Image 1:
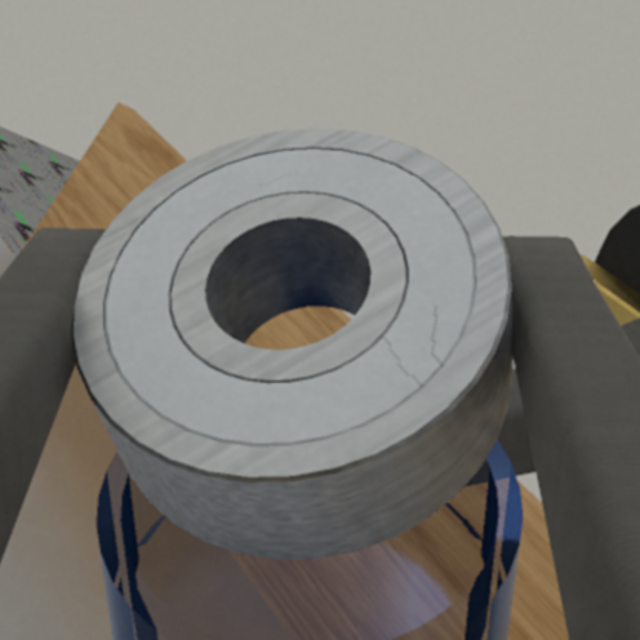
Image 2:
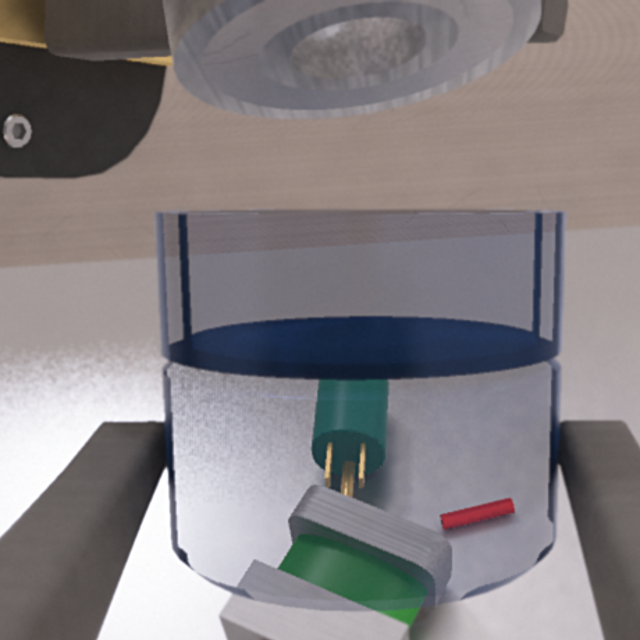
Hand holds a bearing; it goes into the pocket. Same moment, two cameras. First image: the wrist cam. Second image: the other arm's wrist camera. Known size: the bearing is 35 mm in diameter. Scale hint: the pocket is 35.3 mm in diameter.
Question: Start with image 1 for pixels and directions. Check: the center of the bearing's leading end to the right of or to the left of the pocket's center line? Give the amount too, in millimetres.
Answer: 0.0 mm
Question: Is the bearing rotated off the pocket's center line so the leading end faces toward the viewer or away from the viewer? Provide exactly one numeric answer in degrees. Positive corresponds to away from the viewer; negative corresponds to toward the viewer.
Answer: 16
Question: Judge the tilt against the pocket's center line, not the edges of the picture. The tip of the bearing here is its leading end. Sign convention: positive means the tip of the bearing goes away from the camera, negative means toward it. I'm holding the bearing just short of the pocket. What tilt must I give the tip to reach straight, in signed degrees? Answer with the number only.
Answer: -16
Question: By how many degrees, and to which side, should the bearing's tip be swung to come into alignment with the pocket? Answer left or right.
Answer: 8 degrees, left
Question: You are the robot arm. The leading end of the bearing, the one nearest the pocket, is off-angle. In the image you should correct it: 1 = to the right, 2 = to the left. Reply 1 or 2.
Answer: 2
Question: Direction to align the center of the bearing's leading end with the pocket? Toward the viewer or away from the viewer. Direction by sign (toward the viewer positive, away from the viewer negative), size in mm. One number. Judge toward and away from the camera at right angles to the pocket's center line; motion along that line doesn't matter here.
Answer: -0.1
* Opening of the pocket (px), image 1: [310, 492]
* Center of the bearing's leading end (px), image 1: [309, 368]
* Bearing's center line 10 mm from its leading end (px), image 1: [292, 298]
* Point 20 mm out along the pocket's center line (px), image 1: [309, 322]
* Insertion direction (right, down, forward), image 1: [-0.01, 0.86, 0.52]
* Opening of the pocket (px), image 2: [361, 211]
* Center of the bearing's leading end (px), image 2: [359, 50]
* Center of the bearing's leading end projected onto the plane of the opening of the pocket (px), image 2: [360, 211]
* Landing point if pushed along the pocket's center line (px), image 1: [310, 493]
